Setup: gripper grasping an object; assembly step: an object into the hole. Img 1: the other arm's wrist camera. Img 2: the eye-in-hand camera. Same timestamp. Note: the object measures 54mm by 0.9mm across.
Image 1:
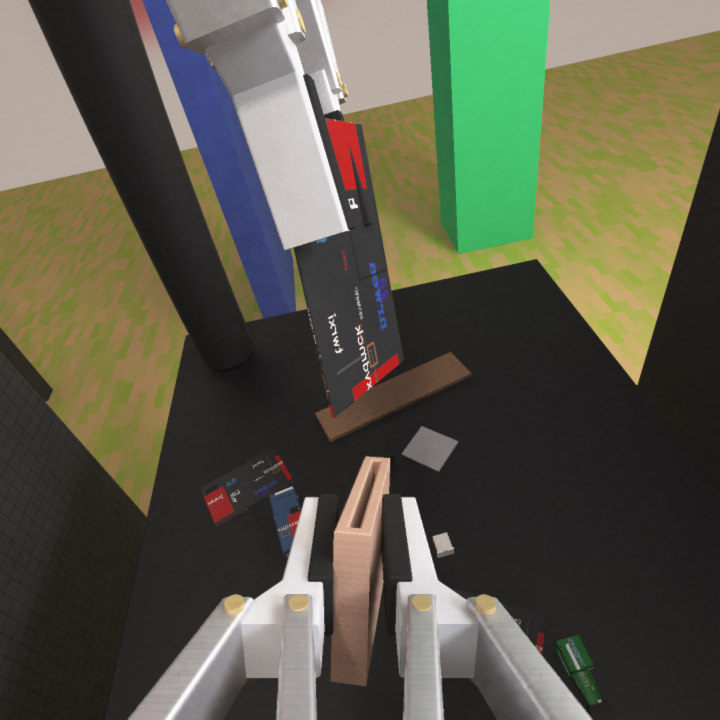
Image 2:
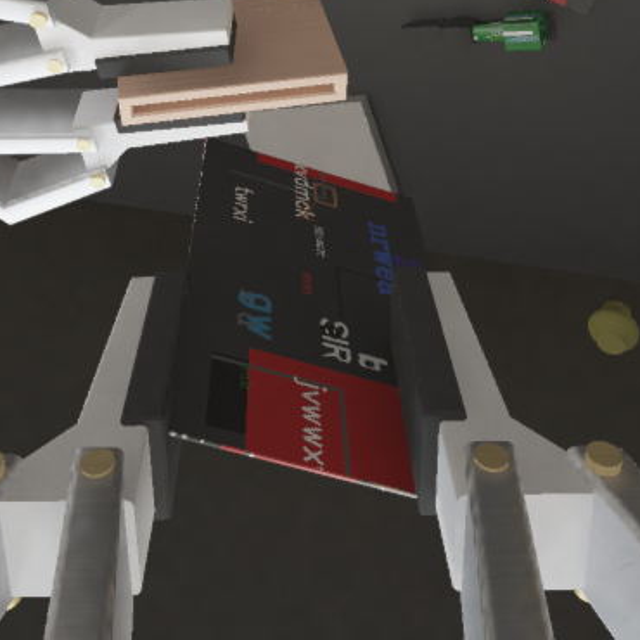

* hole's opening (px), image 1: (367, 487)
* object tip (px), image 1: (372, 385)
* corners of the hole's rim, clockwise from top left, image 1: (372, 459), (380, 460), (359, 527), (349, 526)
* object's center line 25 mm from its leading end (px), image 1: (358, 315)
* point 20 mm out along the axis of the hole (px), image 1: (369, 427)
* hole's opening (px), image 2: (236, 99)
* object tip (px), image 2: (310, 169)
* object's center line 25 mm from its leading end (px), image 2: (314, 231)
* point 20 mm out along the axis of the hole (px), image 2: (246, 149)
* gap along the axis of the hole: 31 mm
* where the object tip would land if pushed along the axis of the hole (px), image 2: (288, 91)
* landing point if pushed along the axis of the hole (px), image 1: (370, 471)
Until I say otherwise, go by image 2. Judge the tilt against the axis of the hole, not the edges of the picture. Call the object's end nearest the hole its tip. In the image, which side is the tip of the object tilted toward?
Right
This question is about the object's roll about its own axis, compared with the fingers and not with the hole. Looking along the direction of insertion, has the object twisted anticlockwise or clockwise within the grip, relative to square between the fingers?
clockwise
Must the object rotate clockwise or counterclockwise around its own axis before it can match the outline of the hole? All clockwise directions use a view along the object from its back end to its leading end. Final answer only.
counterclockwise
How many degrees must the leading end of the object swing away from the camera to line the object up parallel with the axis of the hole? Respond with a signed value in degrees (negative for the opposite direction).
-13
